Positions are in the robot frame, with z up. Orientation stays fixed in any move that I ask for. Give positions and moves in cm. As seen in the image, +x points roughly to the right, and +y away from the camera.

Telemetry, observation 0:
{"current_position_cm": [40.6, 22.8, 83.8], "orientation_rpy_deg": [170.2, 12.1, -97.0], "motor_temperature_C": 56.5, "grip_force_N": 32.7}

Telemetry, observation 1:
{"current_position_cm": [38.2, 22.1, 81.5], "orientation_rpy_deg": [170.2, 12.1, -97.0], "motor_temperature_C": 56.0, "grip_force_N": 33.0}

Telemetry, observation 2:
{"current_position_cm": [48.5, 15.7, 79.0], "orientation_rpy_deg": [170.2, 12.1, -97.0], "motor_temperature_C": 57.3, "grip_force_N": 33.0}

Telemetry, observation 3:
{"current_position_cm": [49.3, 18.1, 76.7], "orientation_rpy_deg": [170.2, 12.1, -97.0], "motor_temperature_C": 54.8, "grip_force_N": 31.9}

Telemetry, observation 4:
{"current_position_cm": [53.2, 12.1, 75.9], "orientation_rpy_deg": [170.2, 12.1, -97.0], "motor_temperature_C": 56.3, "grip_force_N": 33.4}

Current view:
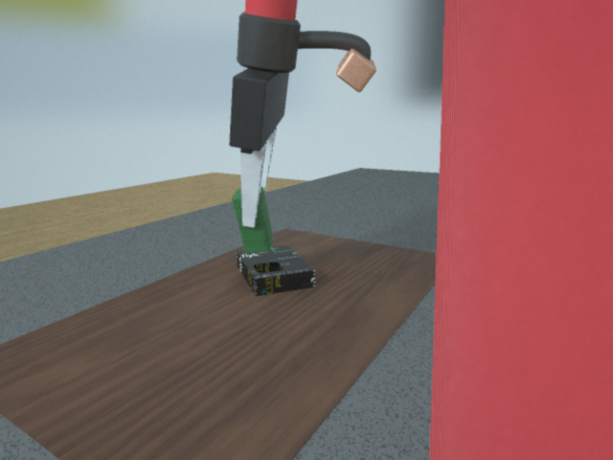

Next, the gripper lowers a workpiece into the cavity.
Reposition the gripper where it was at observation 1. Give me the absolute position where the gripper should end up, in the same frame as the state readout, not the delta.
[38.2, 22.1, 81.5]
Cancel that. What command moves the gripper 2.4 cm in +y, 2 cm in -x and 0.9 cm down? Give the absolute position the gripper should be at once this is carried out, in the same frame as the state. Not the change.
[51.2, 14.5, 75.0]
